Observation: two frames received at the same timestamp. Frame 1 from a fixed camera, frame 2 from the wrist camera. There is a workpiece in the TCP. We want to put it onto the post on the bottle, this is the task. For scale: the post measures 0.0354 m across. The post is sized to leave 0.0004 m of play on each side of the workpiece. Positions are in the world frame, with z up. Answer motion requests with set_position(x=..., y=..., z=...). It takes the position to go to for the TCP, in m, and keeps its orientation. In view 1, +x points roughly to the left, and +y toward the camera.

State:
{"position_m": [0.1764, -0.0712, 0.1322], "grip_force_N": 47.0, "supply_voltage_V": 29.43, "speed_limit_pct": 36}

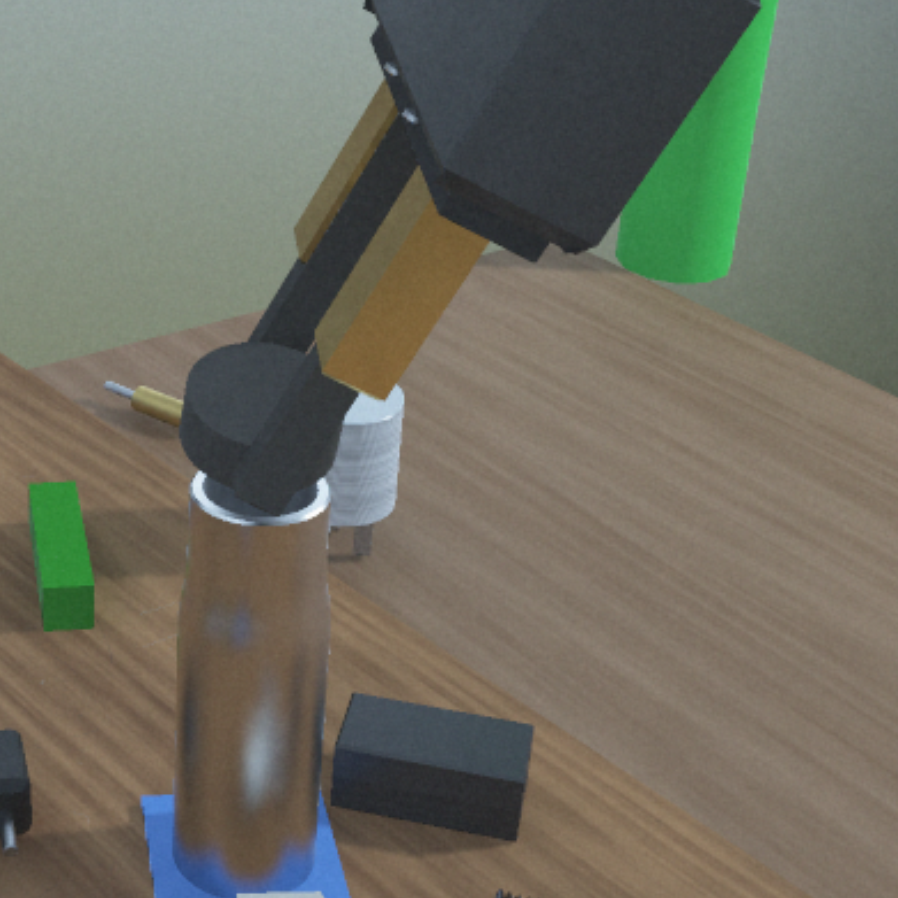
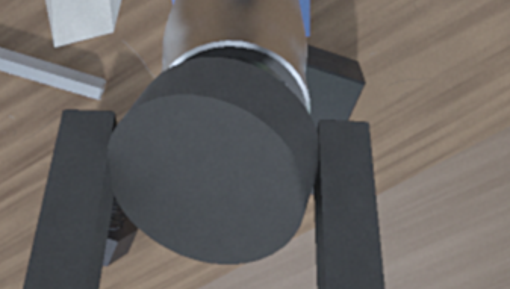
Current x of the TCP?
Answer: 0.1764 m
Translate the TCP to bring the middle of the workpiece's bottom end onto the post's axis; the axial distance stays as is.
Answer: set_position(x=0.1752, y=-0.0720, z=0.1322)
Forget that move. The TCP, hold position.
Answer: set_position(x=0.1764, y=-0.0712, z=0.1322)
